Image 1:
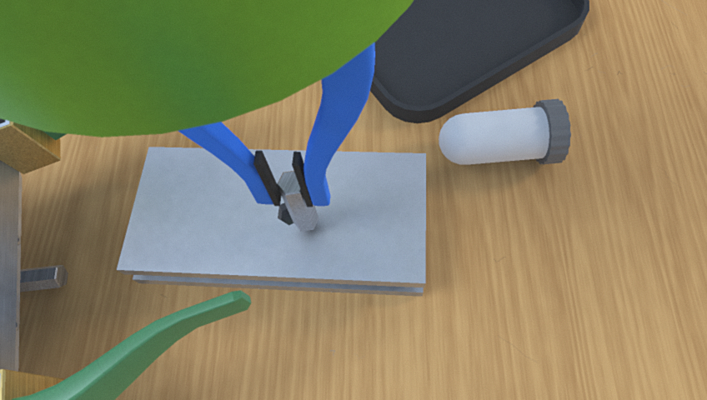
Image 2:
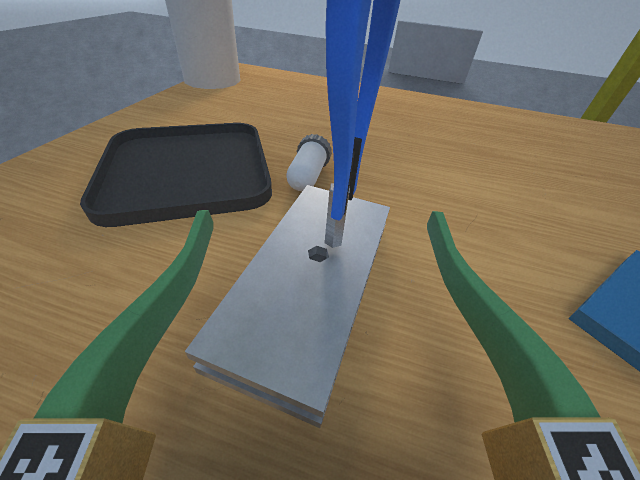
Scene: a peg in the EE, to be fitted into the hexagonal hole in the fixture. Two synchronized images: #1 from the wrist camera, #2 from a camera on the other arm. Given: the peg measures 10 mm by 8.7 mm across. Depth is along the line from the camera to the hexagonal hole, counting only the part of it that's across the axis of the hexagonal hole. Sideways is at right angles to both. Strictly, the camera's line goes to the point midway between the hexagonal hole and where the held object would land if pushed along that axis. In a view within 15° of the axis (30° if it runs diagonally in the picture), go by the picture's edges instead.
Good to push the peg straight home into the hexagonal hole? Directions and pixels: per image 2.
Not yet. Turn the peg 18 deg anticlockwise, as seen from its tail end. Move the peg 7.0 mm to the left and 5.8 mm nearer to the camera. Then guide it straight in.
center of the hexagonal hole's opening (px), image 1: [290, 212]
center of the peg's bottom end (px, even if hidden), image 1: [306, 220]
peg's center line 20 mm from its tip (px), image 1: [298, 199]
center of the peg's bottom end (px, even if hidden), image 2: [333, 241]
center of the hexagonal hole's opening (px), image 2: [318, 253]
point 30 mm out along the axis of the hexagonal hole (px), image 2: [321, 207]
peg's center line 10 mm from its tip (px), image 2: [335, 227]
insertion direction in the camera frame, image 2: [-0.06, 0.73, 0.68]
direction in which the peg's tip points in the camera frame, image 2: [-0.06, 0.73, 0.68]
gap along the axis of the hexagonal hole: 4.1 mm
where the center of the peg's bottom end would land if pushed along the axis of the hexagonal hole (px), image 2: [332, 247]
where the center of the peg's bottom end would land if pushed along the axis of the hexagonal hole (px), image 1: [307, 224]
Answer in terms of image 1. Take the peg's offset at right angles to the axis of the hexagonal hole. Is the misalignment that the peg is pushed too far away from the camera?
No
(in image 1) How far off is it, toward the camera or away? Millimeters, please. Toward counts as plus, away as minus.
+8.0 mm
